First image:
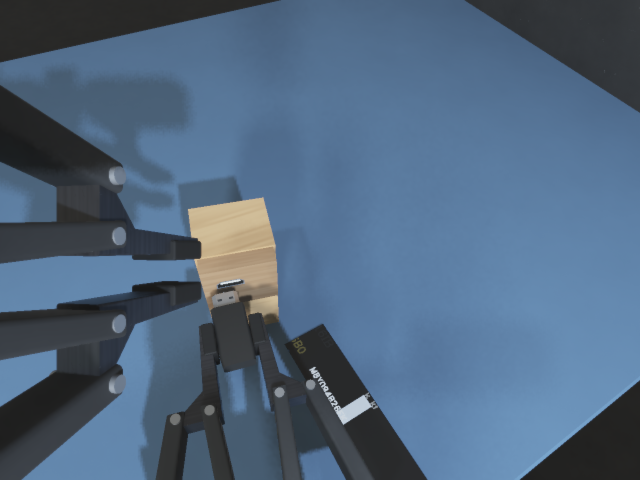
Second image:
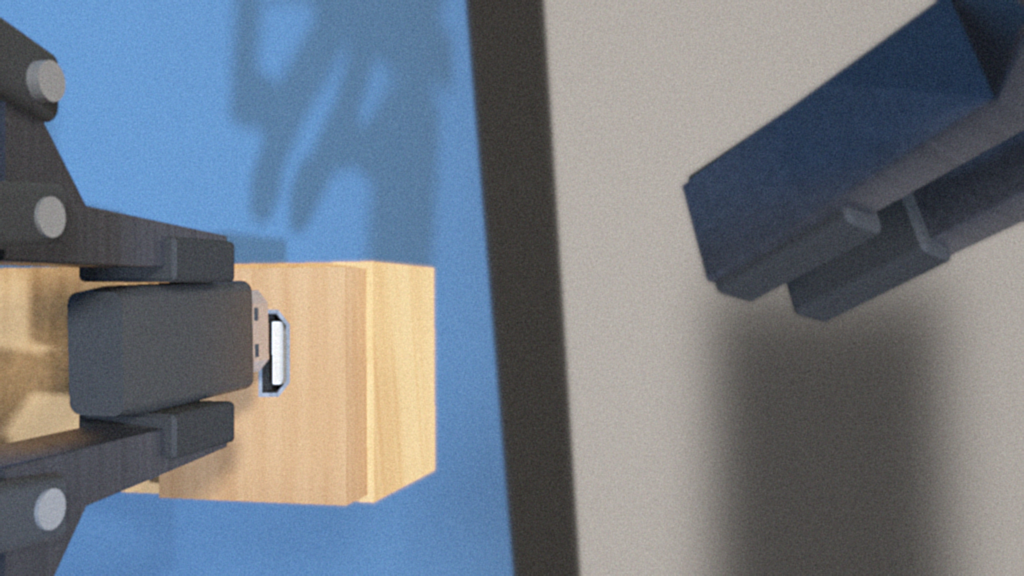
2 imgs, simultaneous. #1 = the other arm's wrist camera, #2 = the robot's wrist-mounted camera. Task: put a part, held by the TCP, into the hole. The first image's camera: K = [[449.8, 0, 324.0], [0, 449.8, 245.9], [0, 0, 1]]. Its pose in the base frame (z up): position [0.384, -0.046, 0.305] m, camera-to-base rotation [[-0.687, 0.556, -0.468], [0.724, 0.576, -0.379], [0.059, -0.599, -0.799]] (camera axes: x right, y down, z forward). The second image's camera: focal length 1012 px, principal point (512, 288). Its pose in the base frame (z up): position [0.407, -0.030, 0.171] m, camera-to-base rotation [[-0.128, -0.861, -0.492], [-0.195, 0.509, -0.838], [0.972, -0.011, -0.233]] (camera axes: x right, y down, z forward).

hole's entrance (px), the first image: (230, 283)
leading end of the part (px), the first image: (224, 294)
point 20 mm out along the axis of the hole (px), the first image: (235, 314)
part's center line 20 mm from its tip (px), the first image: (231, 326)
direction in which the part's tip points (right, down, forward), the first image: [-0.30, -0.79, 0.53]
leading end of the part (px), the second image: (257, 330)
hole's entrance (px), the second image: (274, 353)
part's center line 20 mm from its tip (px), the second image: (191, 339)
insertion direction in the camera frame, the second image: [0.23, 0.01, 0.97]
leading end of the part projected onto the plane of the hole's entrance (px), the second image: (274, 329)
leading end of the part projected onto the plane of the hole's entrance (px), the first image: (222, 284)
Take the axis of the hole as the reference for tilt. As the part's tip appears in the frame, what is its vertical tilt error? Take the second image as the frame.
Tip tilted up
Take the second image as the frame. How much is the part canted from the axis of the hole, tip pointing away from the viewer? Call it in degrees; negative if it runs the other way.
-2
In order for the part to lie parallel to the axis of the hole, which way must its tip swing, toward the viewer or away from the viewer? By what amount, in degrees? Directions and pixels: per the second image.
2° away
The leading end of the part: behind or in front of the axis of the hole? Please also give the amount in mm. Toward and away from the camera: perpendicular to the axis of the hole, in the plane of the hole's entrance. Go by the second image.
0 mm
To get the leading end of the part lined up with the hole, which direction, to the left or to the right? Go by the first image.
right
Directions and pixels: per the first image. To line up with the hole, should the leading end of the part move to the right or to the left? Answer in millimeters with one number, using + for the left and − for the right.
-4
